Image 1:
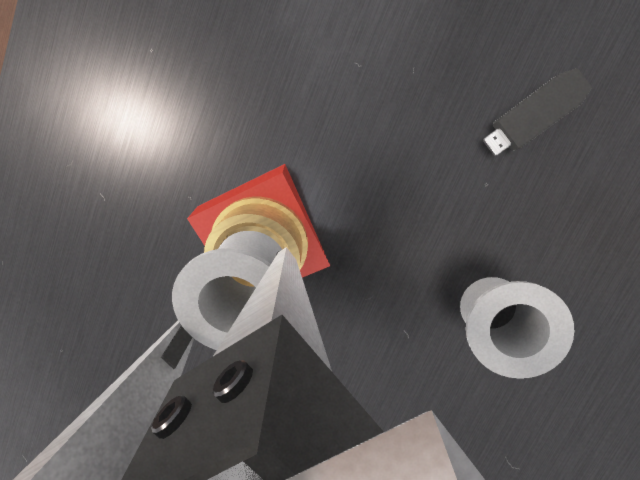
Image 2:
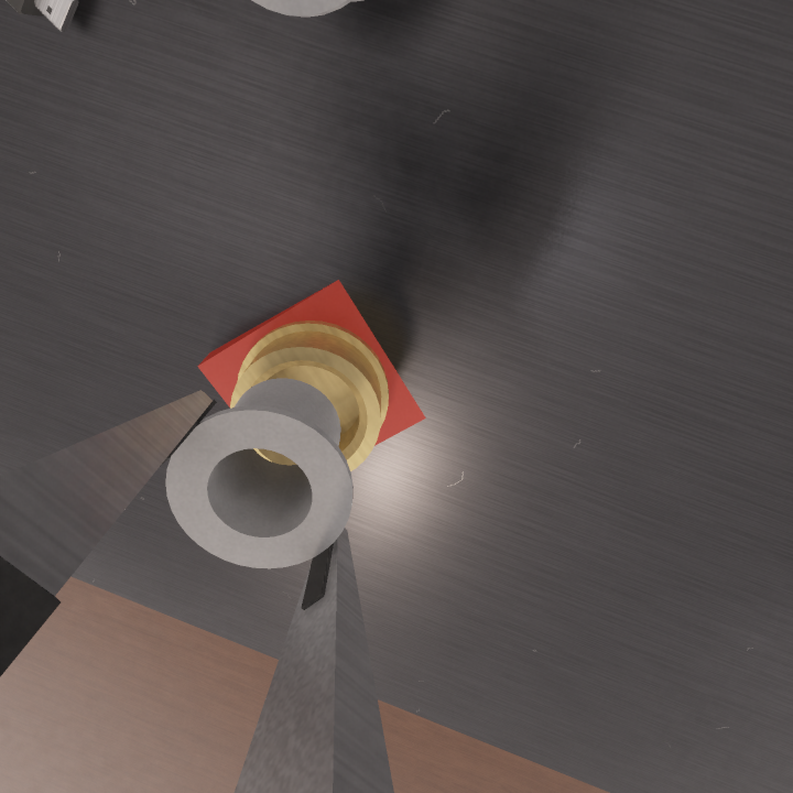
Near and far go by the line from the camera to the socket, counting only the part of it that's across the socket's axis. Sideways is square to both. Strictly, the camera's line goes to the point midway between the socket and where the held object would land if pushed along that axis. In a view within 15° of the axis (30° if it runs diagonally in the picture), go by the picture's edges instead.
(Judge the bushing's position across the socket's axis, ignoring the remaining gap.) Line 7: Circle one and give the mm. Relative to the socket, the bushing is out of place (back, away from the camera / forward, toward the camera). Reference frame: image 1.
Forward, toward the camera, 3.5 mm
